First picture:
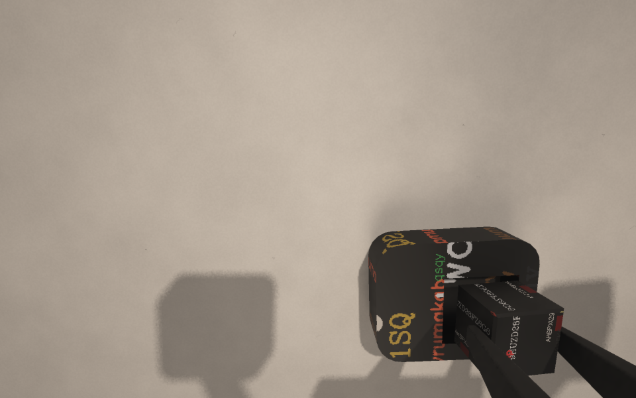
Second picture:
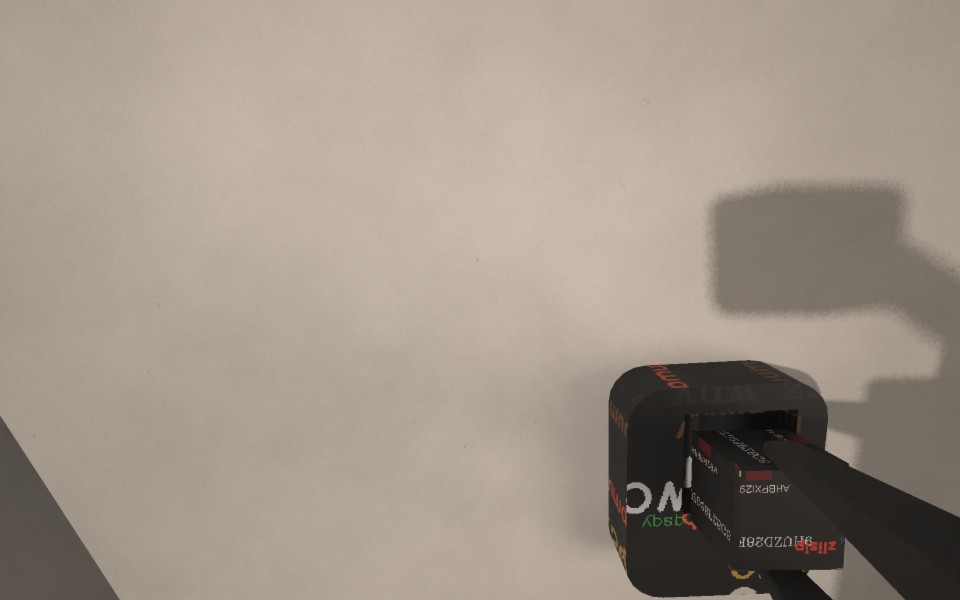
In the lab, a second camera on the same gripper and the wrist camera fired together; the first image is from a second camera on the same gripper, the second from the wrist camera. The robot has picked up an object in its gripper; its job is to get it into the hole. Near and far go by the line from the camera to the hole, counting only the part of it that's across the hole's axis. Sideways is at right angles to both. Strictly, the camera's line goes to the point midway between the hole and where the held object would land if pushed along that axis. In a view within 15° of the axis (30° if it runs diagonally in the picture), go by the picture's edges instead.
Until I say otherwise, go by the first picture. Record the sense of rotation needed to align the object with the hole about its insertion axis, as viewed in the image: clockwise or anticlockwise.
anticlockwise
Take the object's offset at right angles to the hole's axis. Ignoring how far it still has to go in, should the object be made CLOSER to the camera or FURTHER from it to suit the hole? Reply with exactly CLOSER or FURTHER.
FURTHER
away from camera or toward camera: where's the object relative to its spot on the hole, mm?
toward camera, 2.3 mm
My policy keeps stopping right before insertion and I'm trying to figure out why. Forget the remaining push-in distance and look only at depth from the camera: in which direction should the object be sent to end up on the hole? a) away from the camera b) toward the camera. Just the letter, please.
a
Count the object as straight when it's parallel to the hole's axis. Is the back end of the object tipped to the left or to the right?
right
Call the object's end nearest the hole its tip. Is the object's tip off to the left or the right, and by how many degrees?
The left, 5°
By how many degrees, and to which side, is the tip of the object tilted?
5° to the left
